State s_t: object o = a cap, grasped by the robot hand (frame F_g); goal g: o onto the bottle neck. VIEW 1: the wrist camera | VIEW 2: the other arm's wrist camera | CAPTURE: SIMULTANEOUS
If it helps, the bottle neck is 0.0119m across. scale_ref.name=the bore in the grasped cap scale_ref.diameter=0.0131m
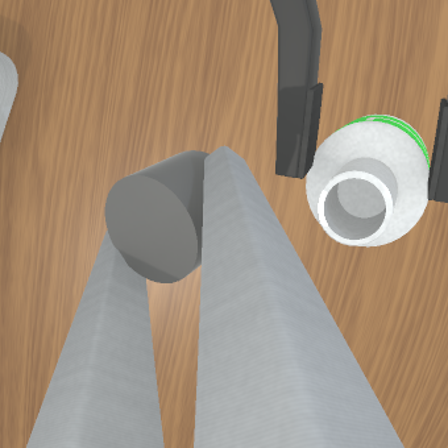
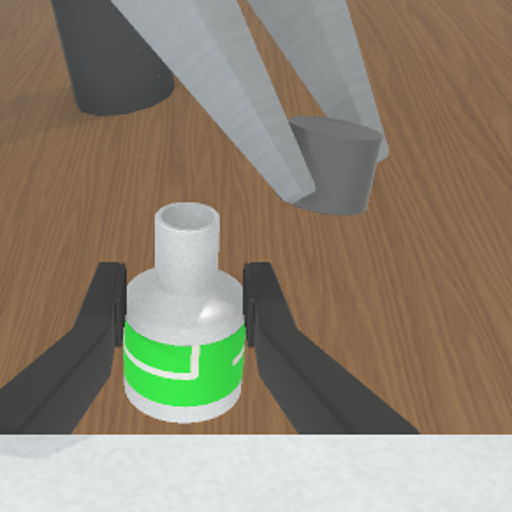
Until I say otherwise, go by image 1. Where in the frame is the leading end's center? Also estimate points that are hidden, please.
[201, 199]

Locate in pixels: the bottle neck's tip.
[354, 209]

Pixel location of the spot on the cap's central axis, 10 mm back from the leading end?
[164, 221]

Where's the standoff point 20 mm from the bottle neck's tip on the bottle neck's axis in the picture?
[329, 251]

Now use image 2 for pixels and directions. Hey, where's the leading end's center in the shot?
[320, 200]

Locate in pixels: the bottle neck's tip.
[187, 216]

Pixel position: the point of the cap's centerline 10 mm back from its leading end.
[331, 148]

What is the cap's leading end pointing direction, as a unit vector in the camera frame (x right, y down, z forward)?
[-0.15, 0.93, 0.32]

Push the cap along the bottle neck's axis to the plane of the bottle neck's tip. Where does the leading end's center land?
[319, 211]

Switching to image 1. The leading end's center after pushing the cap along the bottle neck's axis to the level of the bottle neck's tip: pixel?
[207, 196]

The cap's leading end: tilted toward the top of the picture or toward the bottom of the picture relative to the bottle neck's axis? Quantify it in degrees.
up, 8 degrees

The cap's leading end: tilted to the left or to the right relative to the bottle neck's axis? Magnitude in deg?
right, 8 degrees

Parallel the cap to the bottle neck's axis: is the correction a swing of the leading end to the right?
no

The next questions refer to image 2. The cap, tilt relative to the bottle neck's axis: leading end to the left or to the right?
left

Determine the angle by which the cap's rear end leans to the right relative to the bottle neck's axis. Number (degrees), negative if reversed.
+6
